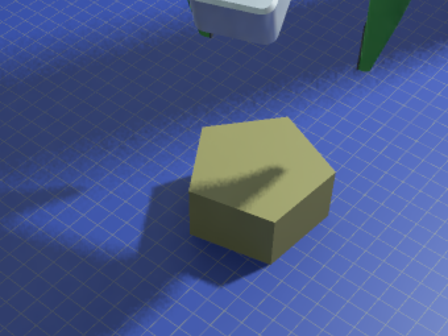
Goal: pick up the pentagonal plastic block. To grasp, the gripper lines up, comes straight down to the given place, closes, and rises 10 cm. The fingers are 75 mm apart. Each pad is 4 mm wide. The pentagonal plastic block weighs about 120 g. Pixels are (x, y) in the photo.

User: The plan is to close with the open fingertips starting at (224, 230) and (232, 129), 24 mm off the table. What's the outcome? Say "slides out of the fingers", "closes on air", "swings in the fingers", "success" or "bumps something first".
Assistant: success
